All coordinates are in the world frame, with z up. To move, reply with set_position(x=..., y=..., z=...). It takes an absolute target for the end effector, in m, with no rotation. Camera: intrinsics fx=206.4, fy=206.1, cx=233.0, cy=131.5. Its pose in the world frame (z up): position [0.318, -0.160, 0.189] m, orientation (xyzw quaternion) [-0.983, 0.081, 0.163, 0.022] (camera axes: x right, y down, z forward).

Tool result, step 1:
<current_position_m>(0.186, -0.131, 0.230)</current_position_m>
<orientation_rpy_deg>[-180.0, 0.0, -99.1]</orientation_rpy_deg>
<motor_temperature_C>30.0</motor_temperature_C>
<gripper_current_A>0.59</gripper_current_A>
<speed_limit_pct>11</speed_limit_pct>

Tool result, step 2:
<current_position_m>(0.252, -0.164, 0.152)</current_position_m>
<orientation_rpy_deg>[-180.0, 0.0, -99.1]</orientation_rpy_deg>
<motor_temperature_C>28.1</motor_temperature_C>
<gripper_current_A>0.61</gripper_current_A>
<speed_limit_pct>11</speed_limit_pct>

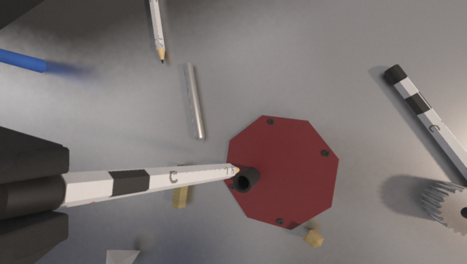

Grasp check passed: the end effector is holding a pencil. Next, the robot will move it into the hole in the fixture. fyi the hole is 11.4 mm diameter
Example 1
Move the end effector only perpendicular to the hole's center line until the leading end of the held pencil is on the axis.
set_position(x=0.250, y=-0.175, z=0.152)
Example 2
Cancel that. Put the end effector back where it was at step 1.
set_position(x=0.186, y=-0.131, z=0.230)
